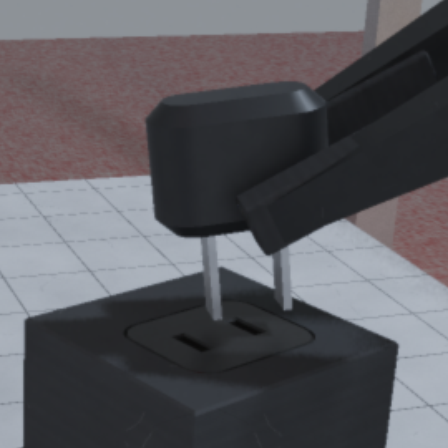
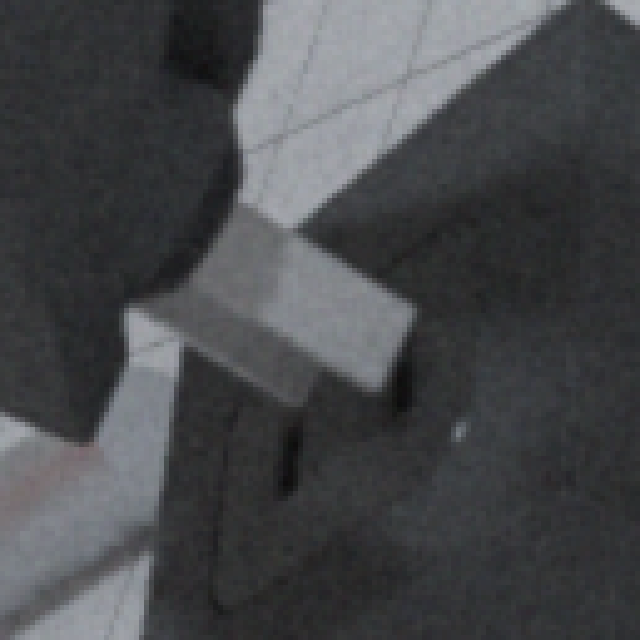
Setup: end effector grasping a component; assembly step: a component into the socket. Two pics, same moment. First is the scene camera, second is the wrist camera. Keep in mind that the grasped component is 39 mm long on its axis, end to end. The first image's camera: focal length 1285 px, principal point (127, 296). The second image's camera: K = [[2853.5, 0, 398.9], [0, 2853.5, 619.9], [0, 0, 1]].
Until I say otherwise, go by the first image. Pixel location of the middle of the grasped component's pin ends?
(249, 310)
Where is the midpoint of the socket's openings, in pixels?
(219, 334)
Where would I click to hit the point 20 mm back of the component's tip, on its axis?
(241, 202)
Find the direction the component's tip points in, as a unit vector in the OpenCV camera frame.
[0.10, 0.93, 0.35]
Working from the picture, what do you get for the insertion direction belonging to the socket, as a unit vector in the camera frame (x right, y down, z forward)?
[-0.04, 0.93, 0.37]
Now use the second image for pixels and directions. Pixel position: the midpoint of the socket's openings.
(342, 416)
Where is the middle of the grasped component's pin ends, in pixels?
(358, 362)
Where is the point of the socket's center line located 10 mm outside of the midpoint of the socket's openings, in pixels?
(231, 352)
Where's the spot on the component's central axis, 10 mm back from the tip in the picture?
(239, 290)
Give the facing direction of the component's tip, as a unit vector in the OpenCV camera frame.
[0.81, 0.46, 0.37]
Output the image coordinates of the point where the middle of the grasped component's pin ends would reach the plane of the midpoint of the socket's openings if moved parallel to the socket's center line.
(395, 385)
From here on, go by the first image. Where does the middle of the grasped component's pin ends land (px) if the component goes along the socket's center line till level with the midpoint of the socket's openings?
(247, 328)
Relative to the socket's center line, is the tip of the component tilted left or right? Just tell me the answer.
right
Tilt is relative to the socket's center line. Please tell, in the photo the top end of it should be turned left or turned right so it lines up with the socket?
right
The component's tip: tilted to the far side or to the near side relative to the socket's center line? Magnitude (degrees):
1° to the near side
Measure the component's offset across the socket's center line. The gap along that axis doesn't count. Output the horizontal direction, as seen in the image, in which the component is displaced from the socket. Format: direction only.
right
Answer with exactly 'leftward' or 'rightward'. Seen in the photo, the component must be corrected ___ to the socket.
leftward
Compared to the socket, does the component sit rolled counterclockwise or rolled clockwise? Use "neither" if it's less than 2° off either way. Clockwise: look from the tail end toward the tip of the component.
clockwise
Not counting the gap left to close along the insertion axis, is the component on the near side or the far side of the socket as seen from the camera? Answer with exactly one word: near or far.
far
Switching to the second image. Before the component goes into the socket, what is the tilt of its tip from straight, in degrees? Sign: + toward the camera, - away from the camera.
+8°
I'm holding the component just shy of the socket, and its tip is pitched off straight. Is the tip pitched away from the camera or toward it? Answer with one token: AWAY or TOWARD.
TOWARD
